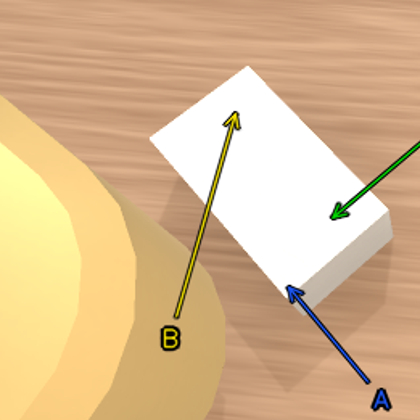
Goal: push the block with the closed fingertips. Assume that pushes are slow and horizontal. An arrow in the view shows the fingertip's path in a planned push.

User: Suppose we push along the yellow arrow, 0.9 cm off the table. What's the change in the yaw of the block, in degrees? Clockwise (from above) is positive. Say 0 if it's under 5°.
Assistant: 38
